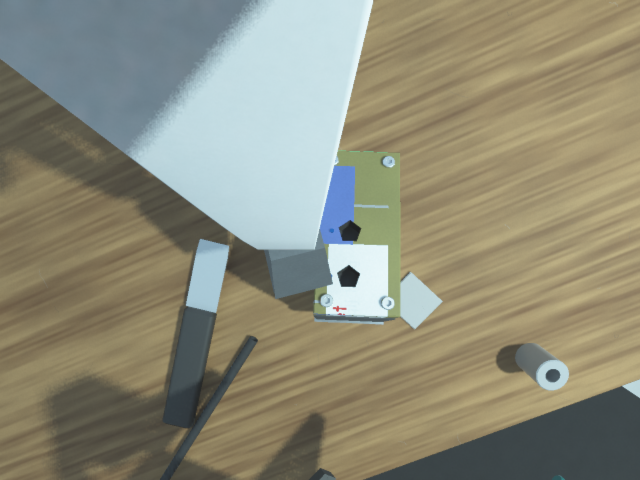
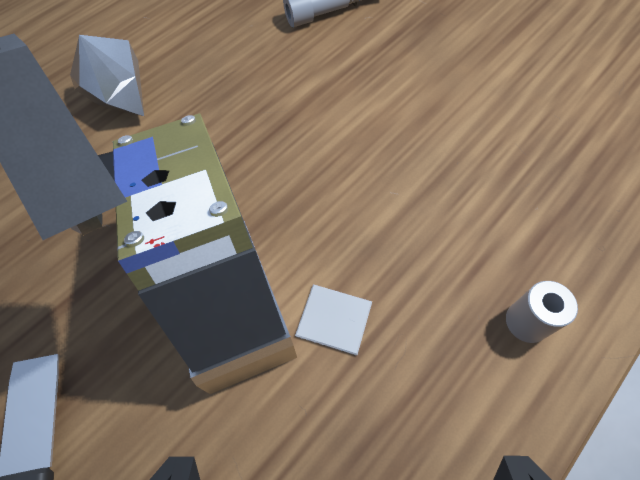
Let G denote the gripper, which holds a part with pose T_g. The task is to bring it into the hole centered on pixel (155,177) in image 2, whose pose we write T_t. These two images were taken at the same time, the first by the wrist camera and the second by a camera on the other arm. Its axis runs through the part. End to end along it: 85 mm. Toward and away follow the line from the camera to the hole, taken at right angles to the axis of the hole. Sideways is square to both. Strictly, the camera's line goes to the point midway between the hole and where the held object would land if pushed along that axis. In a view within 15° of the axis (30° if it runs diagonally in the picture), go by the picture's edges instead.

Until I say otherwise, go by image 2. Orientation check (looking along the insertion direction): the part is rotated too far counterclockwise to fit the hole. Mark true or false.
True

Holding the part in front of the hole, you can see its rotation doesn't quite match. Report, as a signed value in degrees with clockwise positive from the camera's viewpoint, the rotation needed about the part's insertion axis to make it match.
+17 degrees

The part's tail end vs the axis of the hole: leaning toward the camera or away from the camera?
Away

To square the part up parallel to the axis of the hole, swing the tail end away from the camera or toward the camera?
Toward

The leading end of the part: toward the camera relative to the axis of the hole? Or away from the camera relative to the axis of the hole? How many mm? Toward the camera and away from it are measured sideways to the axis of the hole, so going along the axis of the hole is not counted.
Toward, 10 mm

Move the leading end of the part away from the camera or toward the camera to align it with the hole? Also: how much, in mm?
Away, 10 mm
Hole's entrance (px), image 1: (349, 231)
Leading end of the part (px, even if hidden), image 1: (297, 264)
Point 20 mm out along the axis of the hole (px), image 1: (352, 217)
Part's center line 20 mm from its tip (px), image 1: (295, 252)
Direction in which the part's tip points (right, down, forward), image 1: [-0.04, 0.26, 0.97]
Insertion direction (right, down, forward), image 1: [0.00, 0.22, 0.98]
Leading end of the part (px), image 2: (89, 225)
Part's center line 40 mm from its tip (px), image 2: (16, 103)
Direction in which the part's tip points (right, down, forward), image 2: [0.13, 0.76, 0.64]
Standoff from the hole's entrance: 0 mm
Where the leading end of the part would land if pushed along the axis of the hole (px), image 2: (90, 226)
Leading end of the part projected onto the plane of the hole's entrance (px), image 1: (297, 264)
